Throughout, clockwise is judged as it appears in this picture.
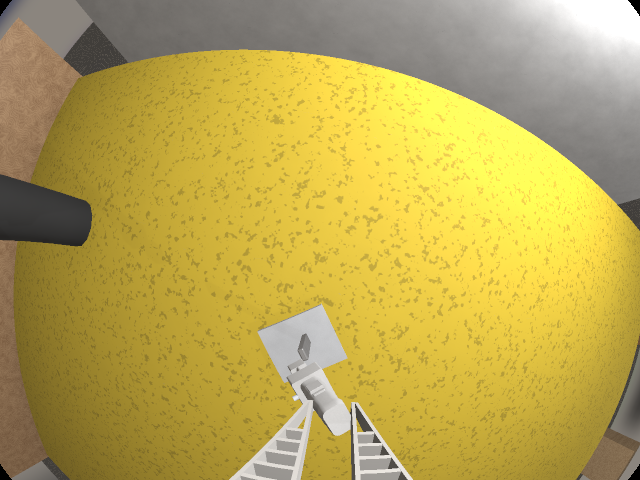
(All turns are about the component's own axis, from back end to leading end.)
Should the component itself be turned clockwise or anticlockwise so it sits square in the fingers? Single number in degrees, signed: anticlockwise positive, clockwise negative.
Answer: -28
